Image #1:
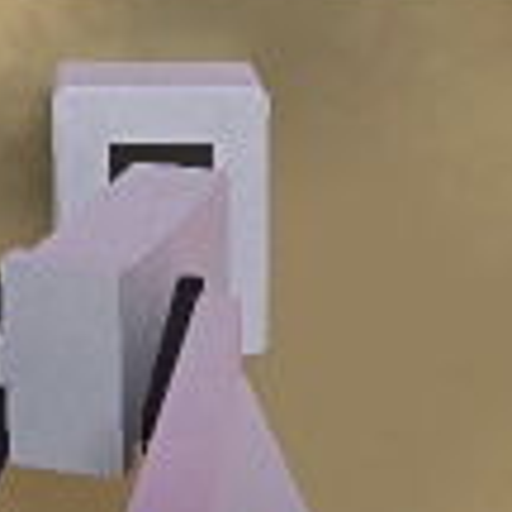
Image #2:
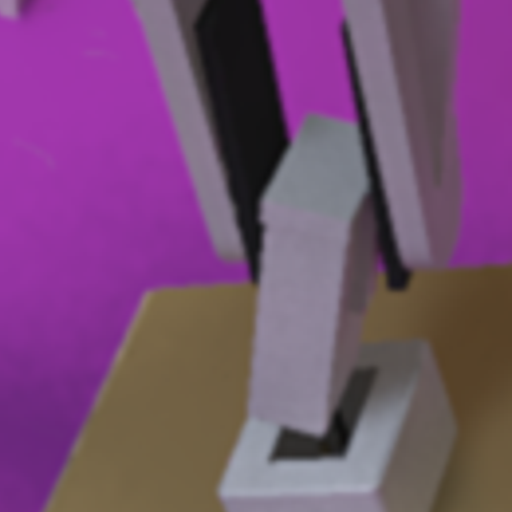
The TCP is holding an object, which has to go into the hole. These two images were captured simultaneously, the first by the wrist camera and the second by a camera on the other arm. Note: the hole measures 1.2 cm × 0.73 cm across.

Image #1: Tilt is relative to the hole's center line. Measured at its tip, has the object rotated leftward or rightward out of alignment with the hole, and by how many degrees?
Rightward, 22°
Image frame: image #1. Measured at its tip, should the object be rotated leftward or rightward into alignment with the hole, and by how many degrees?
Leftward, 22°
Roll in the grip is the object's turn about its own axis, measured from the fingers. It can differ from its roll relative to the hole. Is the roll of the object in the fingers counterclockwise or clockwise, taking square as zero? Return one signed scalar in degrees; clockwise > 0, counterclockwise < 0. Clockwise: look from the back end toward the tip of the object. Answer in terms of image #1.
0
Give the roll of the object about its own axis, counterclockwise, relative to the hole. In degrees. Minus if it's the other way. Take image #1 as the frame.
-1
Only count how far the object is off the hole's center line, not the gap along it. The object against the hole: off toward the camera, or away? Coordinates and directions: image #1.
away
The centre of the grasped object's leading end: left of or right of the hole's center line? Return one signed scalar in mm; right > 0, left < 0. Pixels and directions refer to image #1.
1.2
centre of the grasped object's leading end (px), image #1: (184,245)
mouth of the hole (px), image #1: (163,228)
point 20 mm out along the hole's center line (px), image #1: (179,312)
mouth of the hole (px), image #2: (323,413)
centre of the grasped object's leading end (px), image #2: (303,388)
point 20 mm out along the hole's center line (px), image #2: (254,228)
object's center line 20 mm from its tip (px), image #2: (325,197)
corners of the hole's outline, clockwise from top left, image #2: (303,371), (379,366), (345,458), (267,462)
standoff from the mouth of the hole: 2.4 mm
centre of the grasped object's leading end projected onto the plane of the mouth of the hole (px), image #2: (311,409)
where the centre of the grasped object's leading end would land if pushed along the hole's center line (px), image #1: (182,236)
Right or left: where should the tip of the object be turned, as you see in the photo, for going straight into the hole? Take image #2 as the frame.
right
